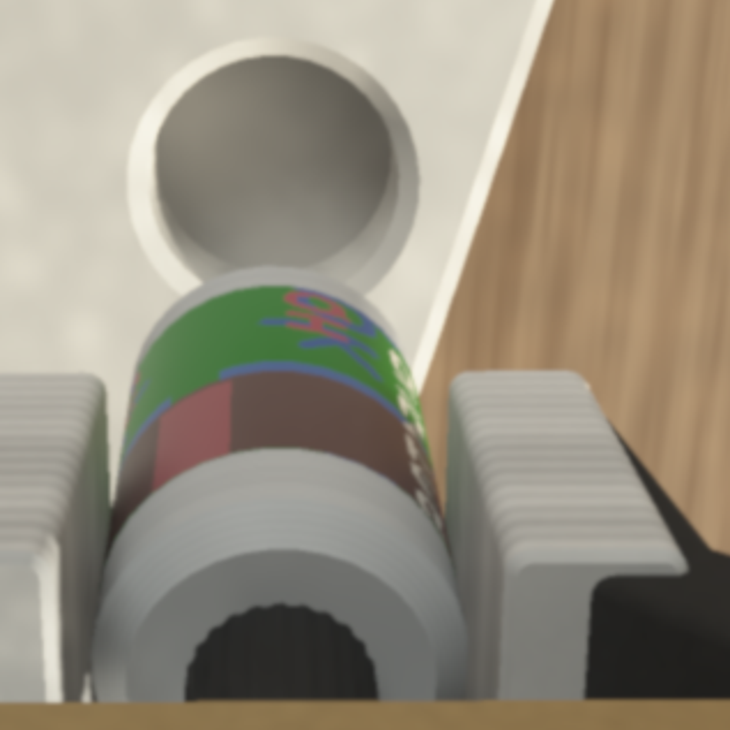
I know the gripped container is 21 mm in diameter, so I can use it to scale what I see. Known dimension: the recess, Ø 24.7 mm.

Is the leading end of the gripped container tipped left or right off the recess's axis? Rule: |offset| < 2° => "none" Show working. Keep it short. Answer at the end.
Leading end at (272, 390)
30 mm back along its center line: (278, 588)
If it were straight, that would be at (273, 556)
The difference has a component of 4.3 px right
At about 16.72 px/mm, that's 4.3 / 16.72 = 0.3 mm
Its tail end leans asin(0.3 / 30) = 1° that way, so its leading end points left
Answer: none
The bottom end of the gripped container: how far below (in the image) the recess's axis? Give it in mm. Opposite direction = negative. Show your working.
Leading end at (272, 390), recess at (273, 187)
Gap along the axis ≈ 44.9 mm
Pushed straight in, it lands at (271, 240)
Its miss has a component of 53.1 px down in the image
Scale that way ≈ 10.08 px/mm
Offset = 53.1 / 10.08 = 5.3 mm
Answer: 5.3
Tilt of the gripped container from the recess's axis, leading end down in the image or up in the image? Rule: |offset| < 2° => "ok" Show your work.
Leading end at (272, 390)
30 mm back along its center line: (278, 588)
If it were straight, that would be at (273, 556)
The difference has a component of 32.5 px down in the image
At about 15.16 px/mm, that's 32.5 / 15.16 = 2.1 mm
Its tail end leans asin(2.1 / 30) = 4° that way, so its leading end points up in the image
Answer: up
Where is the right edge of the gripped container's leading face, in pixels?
(385, 389)
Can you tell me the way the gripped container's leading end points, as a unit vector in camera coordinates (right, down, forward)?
[-0.02, -0.46, 0.89]
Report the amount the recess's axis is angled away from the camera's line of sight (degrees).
13
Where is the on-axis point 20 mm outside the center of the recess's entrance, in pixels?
(274, 238)
